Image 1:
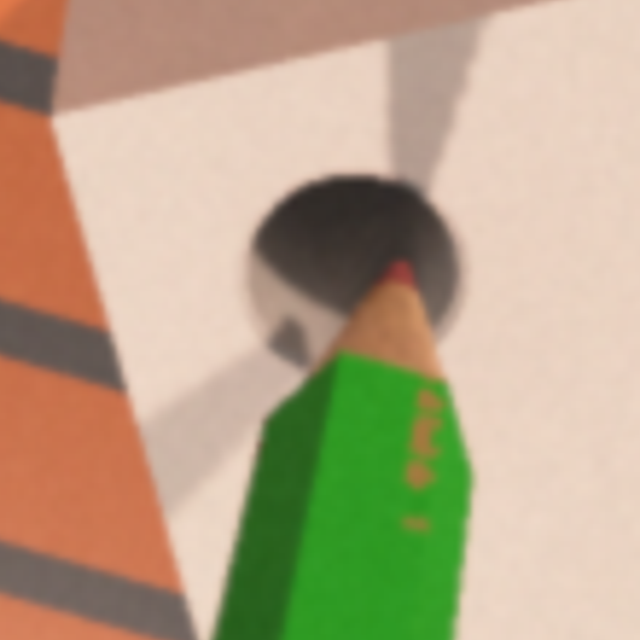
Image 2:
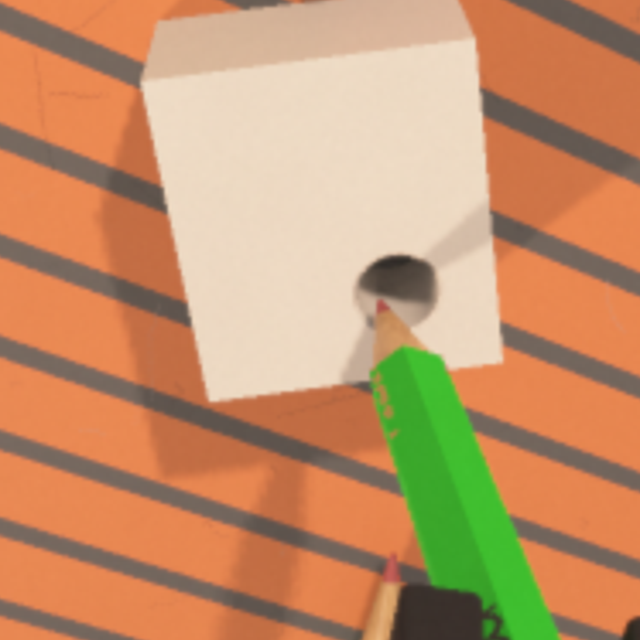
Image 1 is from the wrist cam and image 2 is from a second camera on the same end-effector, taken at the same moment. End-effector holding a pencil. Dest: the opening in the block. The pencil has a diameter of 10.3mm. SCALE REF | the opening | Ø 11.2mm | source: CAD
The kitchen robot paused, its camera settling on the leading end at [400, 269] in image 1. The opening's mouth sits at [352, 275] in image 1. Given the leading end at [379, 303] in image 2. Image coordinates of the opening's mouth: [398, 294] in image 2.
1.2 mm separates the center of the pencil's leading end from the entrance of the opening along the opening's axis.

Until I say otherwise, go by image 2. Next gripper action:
Tilt the pencil's back end 5° left, pivoting on its leading end. Shift the pencil 2.6 mm right. Then push it straight in.

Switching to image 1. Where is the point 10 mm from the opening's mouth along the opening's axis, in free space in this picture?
[356, 356]

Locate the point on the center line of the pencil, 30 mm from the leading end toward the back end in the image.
[353, 536]

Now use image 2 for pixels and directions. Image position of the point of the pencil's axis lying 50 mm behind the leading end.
[459, 521]

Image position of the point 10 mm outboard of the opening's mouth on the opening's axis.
[404, 328]

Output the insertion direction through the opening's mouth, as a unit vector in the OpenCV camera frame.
[-0.09, -0.50, 0.86]

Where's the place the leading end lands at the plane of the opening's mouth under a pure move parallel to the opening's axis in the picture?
[379, 299]

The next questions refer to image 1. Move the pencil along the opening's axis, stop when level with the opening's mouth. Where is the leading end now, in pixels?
[399, 260]

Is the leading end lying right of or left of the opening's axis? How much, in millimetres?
Right, 2.5 mm

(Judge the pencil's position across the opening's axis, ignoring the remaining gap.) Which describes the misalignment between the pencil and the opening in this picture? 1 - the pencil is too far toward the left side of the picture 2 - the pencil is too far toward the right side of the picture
2
